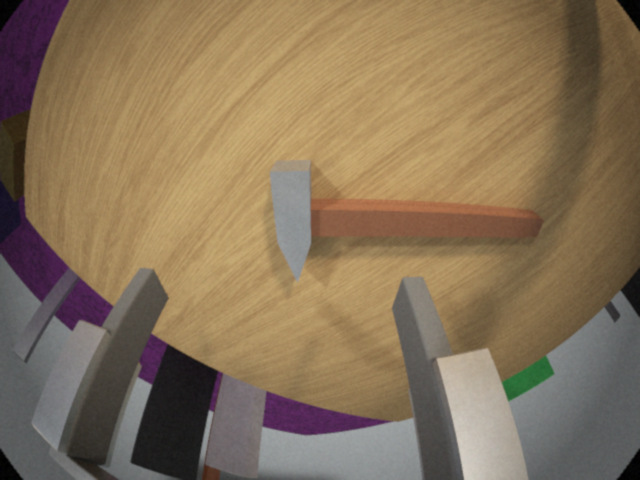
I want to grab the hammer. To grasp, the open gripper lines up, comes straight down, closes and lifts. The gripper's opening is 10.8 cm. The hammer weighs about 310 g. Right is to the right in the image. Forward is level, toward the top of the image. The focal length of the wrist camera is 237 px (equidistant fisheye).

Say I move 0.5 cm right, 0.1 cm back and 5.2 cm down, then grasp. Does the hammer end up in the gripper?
No

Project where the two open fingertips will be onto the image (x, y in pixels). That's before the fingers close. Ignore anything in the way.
(209, 225) and (382, 227)
